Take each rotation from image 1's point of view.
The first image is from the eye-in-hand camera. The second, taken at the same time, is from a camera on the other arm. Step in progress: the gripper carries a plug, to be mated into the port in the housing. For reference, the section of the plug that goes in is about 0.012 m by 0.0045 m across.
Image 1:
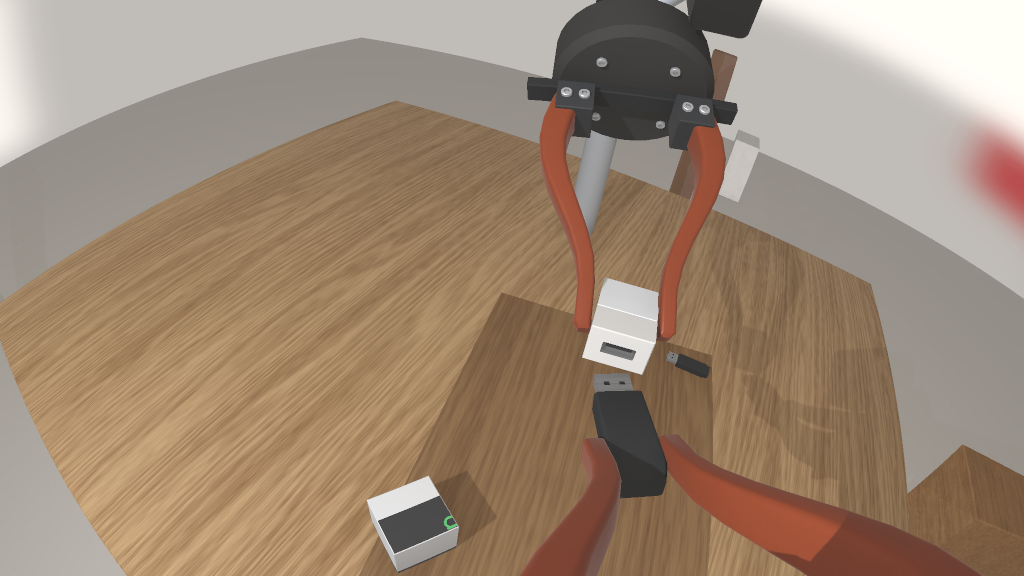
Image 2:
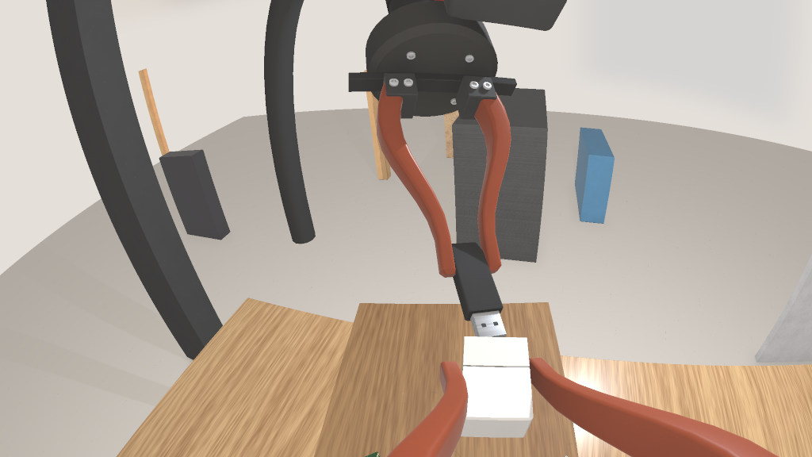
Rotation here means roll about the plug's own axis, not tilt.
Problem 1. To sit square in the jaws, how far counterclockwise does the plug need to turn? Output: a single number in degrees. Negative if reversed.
0
